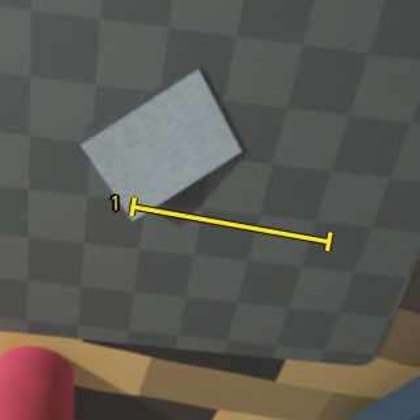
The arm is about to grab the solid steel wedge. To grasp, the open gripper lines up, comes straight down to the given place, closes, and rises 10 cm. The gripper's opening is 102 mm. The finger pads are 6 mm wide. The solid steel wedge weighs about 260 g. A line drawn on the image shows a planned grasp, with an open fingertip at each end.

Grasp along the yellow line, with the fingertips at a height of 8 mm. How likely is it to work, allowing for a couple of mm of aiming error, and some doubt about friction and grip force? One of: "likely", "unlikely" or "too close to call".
unlikely
